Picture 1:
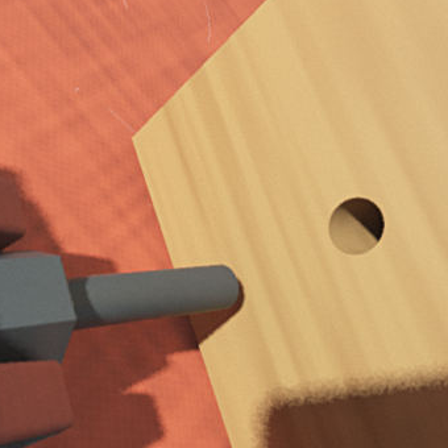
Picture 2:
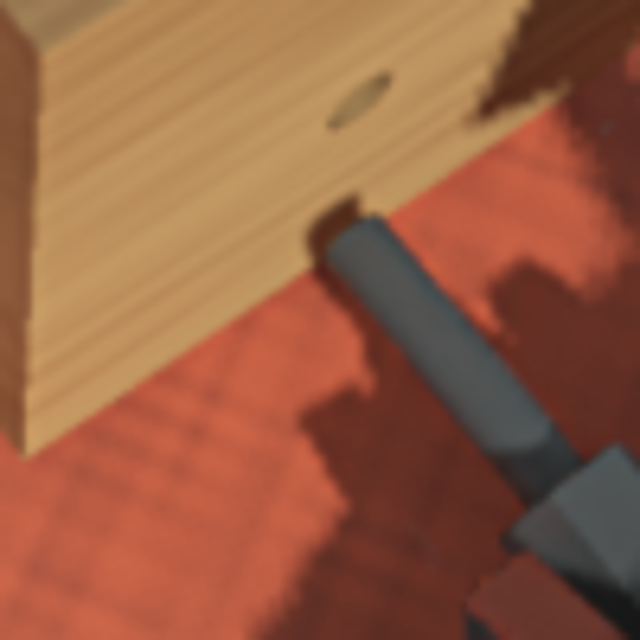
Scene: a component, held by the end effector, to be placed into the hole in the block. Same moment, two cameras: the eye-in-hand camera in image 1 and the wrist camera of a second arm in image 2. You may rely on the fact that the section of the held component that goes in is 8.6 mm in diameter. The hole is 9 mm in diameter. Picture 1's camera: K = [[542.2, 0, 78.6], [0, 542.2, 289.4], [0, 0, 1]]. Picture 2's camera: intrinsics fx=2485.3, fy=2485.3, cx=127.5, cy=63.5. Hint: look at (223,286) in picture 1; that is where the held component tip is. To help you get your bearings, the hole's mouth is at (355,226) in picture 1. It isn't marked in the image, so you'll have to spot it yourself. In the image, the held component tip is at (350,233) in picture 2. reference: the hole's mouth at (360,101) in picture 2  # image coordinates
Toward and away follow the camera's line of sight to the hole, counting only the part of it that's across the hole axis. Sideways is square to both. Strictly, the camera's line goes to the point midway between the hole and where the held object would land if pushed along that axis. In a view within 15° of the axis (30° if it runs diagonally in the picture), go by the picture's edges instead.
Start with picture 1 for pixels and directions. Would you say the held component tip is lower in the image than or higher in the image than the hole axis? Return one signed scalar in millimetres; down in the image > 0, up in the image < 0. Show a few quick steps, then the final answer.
Tip at (223,286), hole at (355,226)
Gap along the axis ≈ 3.8 mm
Pushed straight in, it lands at (237,285)
Its miss has a component of 52.5 px down in the image
Scale that way ≈ 5.71 px/mm
Offset = 52.5 / 5.71 = 9.2 mm
So: 9.2
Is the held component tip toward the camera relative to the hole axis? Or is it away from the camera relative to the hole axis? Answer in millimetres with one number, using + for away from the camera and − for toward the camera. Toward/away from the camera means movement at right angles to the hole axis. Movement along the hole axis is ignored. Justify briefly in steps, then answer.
Picture 1: tip at (223,286), hole at (355,226)
Picture 2: tip at (350,233), hole at (360,101)
Let g be the gap along the axis, d the offset away from picture 1's camera, and s the offset downward in picture 1
s ≈ 9.2 mm
In picture 1 it looks 21.6 mm out along the axis: 0.49 g + 0.87 d - 0.08 s = 21.6
In picture 2 it looks 10.7 mm out along the axis: 0.95 g + 0.21 d + 0.22 s = 10.7
Solving: g = 3.9 mm, d = 23.4 mm
So: 23.4
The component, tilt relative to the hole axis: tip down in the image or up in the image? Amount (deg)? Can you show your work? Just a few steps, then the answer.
Tip at (223,286)
30 mm back along its center line: (89,301)
If it were straight, that would be at (94,297)
The difference has a component of 4.2 px down in the image
At about 6.21 px/mm, that's 4.2 / 6.21 = 0.7 mm
Its tail end leans asin(0.7 / 30) = 1° that way, so its tip points up in the image
So: Up, 1°
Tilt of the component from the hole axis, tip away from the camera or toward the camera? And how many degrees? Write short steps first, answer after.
If it were straight, the component would be seen about 42° from end-on
It's seen about 45° from end-on
Its tail end leans 45 - 42 = 3° away from the camera, so its tip points toward the camera
So: Toward, 3°
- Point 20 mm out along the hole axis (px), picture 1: (274,226)
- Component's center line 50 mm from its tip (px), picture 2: (634,579)
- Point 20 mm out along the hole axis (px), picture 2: (480,238)
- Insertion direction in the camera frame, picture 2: [-0.60, -0.71, 0.38]
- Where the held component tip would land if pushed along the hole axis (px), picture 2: (329,209)
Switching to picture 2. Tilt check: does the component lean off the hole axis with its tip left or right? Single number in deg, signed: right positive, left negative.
1
